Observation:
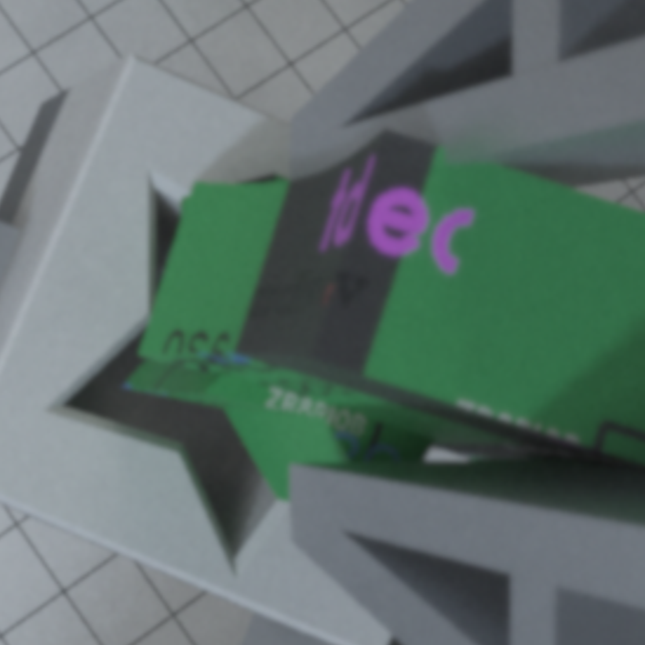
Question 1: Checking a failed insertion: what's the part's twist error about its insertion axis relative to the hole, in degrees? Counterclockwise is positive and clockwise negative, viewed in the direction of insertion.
6°
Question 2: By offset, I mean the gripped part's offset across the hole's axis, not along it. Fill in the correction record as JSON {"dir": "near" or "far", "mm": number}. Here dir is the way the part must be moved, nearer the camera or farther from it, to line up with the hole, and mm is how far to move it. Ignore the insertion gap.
{"dir": "near", "mm": 1}
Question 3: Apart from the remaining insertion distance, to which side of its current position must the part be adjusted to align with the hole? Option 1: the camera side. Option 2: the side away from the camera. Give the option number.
1
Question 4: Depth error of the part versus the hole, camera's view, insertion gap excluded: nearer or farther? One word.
farther
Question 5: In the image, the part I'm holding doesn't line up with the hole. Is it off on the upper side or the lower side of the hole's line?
upper
